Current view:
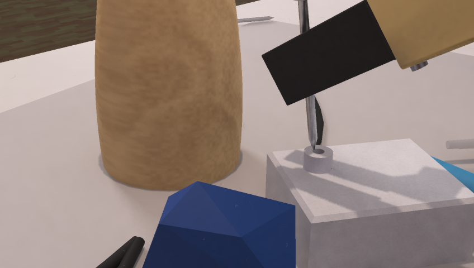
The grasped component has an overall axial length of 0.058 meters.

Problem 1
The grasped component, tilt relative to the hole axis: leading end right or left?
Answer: right

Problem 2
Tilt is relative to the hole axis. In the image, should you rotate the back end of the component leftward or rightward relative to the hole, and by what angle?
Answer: Rightward, 7°

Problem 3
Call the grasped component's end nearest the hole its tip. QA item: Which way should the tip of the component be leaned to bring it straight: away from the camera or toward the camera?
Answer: The tip should be leaned 5° toward the camera.

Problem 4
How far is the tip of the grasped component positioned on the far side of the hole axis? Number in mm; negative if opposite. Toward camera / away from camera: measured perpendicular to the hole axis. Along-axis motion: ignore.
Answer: 1
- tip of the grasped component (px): (313, 149)
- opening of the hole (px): (318, 151)
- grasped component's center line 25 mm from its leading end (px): (309, 87)
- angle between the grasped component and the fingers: 61°

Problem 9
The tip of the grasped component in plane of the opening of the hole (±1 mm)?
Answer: yes
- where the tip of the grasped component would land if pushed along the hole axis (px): (313, 150)
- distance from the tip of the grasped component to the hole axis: 2 mm
